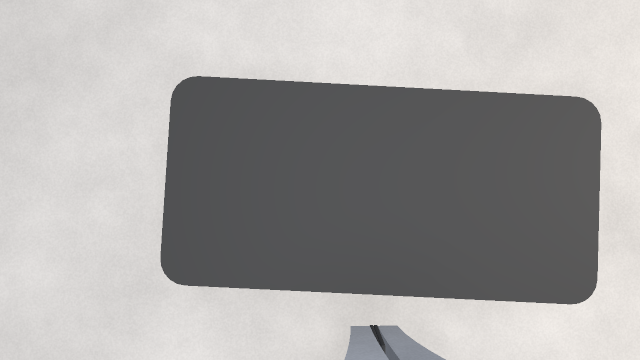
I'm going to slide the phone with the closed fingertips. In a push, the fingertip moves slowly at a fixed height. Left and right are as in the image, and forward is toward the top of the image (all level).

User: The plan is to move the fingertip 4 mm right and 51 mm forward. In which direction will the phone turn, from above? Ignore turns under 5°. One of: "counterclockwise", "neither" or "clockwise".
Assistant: neither

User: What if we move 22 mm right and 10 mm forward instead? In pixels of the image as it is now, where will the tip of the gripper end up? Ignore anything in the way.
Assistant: [435, 322]

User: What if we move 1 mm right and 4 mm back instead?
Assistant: [376, 359]

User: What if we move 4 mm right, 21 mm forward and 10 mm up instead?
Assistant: [389, 298]
